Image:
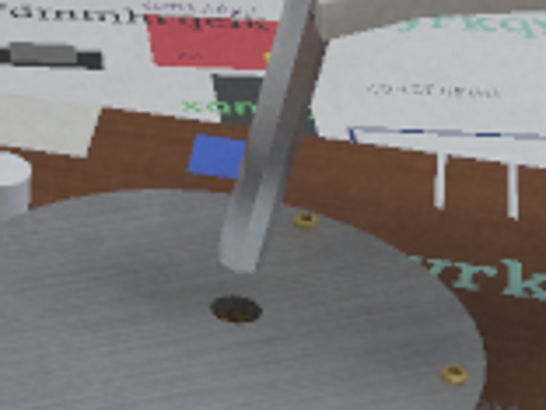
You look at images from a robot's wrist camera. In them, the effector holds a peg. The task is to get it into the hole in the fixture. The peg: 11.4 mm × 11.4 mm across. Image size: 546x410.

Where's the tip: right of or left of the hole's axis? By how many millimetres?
1.0 mm left

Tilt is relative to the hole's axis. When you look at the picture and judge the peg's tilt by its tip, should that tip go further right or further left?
The tip should go further right.

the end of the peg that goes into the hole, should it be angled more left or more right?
right

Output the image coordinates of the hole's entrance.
(235, 309)

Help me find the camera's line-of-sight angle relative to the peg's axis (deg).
61.7

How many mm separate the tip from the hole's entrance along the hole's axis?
15.0 mm

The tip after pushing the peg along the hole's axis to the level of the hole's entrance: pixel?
(231, 312)
